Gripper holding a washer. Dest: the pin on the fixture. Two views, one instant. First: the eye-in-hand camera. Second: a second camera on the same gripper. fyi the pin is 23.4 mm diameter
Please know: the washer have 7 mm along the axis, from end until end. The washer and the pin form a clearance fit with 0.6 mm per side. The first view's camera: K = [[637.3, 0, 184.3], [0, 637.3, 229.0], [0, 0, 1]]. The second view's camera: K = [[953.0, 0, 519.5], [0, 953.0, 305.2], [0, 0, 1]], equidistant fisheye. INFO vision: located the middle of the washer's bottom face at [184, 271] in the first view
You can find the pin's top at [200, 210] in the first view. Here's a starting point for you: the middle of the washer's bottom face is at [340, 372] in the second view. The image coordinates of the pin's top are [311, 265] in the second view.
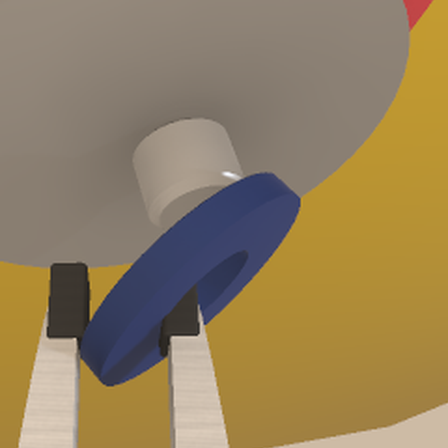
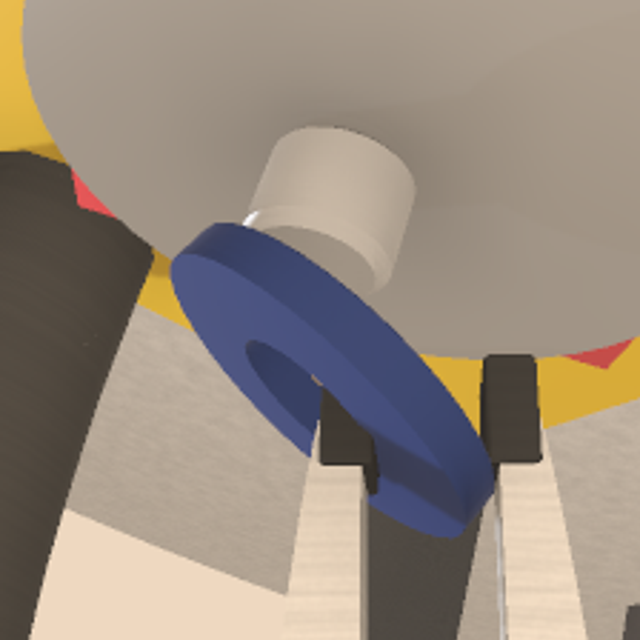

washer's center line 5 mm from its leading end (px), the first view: [200, 288]
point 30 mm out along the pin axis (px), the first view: [242, 333]
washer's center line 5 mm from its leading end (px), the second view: [316, 397]
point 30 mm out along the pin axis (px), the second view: [250, 452]
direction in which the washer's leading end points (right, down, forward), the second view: [0.59, -0.67, 0.45]
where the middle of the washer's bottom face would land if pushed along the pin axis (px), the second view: [366, 284]
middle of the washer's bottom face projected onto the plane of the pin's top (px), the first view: [166, 211]
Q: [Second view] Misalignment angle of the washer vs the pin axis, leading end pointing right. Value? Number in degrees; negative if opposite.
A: 25
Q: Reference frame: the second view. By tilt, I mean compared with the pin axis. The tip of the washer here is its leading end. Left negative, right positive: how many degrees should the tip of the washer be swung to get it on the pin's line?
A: -25°
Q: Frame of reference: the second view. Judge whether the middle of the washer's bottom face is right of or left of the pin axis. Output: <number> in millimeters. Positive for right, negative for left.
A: 8.6
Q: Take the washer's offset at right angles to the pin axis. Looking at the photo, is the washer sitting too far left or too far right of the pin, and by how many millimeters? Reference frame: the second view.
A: Too far right, 8.6 mm
